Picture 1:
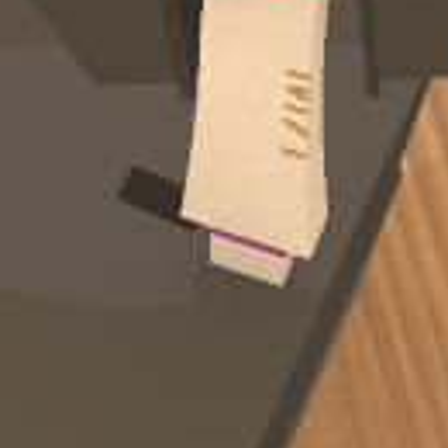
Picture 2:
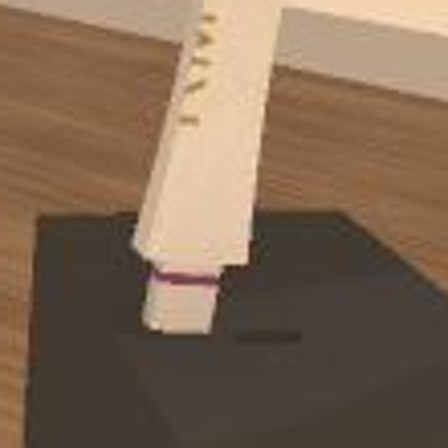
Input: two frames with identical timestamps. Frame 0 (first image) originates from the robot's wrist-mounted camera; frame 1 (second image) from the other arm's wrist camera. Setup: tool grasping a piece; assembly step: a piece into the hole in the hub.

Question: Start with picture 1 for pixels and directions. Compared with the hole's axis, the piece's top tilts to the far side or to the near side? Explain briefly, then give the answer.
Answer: Tip at (251, 262)
30 mm back along its center line: (264, 2)
If it were straight, that would be at (316, 26)
The difference has a component of 13.2 px to the far side
At about 15.11 px/mm, that's 13.2 / 15.11 = 0.9 mm
Its top leans asin(0.9 / 30) = 2° that way, so its tip points to the near side
So: far side

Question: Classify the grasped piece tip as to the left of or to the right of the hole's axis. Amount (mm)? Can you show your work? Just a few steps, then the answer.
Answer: Tip at (251, 262), hole at (162, 198)
Gap along the axis ≈ 0.4 mm
Pushed straight in, it lands at (251, 264)
Its miss has a component of 100.8 px right
Scale that way ≈ 14.75 px/mm
Offset = 100.8 / 14.75 = 6.8 mm
So: 6.8 mm right

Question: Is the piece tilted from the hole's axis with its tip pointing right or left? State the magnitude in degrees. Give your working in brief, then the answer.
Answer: Tip at (251, 262)
30 mm back along its center line: (264, 2)
If it were straight, that would be at (316, 26)
The difference has a component of 55.5 px left
At about 17.9 px/mm, that's 55.5 / 17.9 = 3.1 mm
Its top leans asin(3.1 / 30) = 6° that way, so its tip points right
So: 6° right

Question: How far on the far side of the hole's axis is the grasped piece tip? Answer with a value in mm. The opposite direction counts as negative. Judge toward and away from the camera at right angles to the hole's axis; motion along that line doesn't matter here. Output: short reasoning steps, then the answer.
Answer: Picture 1: tip at (251, 262), hole at (162, 198)
Picture 2: tip at (175, 326), hole at (267, 337)
Let g be the gap along the axis, d the offset away from picture 1's camera, and s the offset to the right in picture 1
s ≈ 6.8 mm
In picture 1 it looks -3.1 mm out along the axis: 0.47 g + 0.88 d - 0.04 s = -3.1
In picture 2 it looks 0.1 mm out along the axis: 0.93 g - 0.3 d - 0.2 s = 0.1
Solving: g = 0.5 mm, d = -3.5 mm
So: -3.5
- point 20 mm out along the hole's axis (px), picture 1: (191, 45)
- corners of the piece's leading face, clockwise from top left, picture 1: (221, 236), (293, 260), (282, 287), (210, 263)
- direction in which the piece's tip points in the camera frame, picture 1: [-0.04, 0.55, 0.83]
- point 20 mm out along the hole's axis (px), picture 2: (288, 101)
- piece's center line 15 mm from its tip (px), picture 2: (208, 152)
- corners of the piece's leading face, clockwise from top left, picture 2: (142, 320), (200, 323), (209, 333), (150, 330)
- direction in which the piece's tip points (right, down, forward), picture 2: [-0.18, 0.97, 0.15]
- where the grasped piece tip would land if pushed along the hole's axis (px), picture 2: (175, 331)

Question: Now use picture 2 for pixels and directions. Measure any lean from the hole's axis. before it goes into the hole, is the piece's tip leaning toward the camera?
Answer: yes

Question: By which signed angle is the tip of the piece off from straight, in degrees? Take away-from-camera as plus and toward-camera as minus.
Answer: -2°
